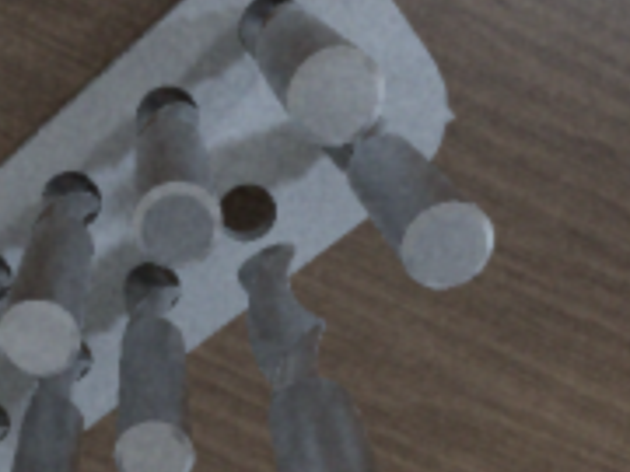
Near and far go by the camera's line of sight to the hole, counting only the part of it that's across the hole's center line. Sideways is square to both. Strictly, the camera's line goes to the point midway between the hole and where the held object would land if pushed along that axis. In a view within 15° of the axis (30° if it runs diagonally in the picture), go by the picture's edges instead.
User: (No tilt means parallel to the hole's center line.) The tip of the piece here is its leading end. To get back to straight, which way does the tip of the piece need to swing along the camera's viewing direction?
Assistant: Away from the camera

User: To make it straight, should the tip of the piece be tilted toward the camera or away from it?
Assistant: The tip should be tilted 3° away from the camera.

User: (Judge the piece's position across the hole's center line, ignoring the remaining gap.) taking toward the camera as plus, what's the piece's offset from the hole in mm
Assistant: -2 mm
